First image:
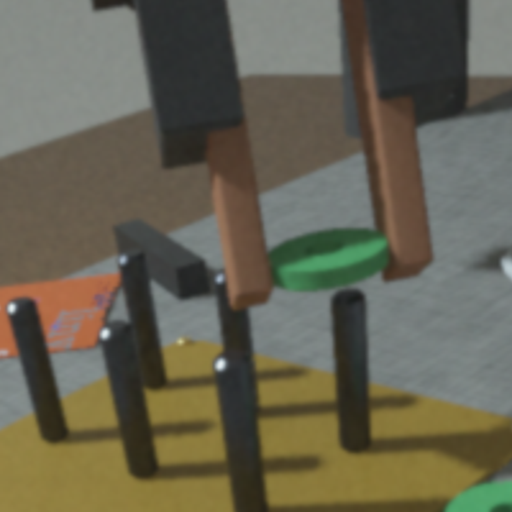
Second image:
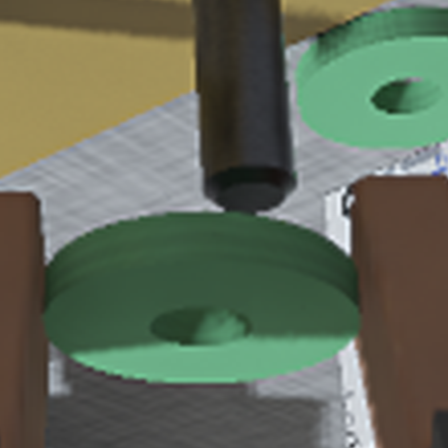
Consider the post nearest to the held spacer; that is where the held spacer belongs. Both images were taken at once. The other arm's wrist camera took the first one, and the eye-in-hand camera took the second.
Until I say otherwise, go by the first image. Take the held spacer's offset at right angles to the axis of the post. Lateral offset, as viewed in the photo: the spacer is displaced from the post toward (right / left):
Left
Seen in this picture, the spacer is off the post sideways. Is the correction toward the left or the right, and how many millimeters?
Toward the right, 4.6 mm
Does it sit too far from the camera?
No.
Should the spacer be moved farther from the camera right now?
Yes
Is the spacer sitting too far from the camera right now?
No
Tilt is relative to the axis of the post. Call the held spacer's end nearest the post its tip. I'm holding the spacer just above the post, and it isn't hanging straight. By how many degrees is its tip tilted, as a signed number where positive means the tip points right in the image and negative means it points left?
2°
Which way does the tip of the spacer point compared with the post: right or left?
Right
